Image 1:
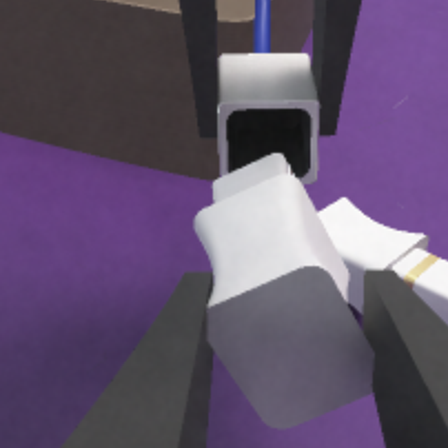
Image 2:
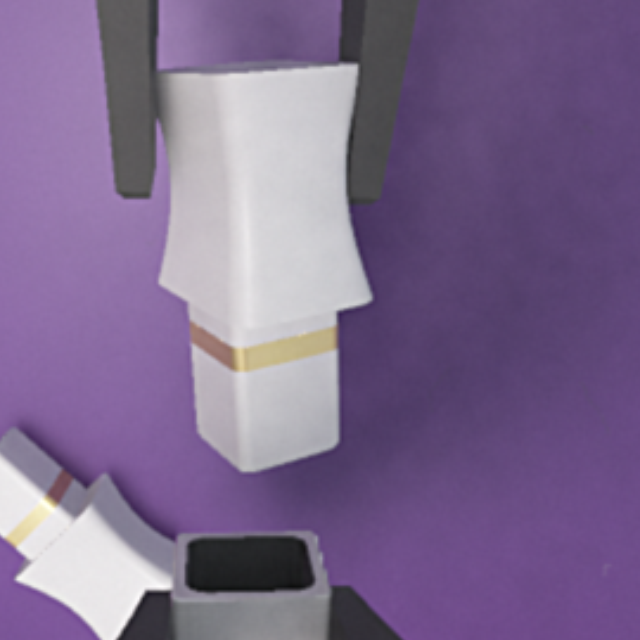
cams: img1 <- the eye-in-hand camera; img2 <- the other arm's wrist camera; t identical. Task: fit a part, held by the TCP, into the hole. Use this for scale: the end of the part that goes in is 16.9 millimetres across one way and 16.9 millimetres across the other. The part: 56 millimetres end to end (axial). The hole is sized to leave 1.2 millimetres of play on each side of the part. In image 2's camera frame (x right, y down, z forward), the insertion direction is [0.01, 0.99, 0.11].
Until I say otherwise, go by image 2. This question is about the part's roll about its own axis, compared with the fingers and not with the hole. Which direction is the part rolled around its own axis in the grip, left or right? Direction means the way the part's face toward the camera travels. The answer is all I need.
right
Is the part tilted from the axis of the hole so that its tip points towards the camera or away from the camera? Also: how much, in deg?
away, 7°
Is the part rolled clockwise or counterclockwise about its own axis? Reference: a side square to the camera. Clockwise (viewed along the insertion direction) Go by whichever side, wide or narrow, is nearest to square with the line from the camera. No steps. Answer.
counterclockwise
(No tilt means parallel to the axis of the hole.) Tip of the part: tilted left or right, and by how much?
Right by 3°
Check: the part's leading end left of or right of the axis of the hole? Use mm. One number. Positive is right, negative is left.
2.8
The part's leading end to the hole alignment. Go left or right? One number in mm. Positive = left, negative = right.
2.8
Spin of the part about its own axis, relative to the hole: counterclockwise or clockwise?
counterclockwise
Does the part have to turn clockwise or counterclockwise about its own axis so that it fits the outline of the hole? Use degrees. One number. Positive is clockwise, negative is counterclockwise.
25
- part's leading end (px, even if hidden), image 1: (261, 195)
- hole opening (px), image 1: (268, 145)
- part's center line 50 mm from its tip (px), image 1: (291, 332)
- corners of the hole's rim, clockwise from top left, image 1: (227, 111), (310, 109), (308, 177), (229, 179)
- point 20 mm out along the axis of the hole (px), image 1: (273, 192)
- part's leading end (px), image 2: (267, 439)
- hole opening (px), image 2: (248, 562)
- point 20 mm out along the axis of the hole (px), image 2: (249, 446)
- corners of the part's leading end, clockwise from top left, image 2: (197, 433), (286, 409), (340, 445), (244, 474)
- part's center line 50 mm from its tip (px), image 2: (250, 107)
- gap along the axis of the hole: 20.9 mm
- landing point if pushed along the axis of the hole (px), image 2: (265, 562)
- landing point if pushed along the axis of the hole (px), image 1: (257, 145)
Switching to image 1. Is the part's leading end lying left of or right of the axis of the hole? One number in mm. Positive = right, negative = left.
-2.8
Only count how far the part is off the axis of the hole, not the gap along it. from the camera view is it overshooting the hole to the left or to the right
to the left
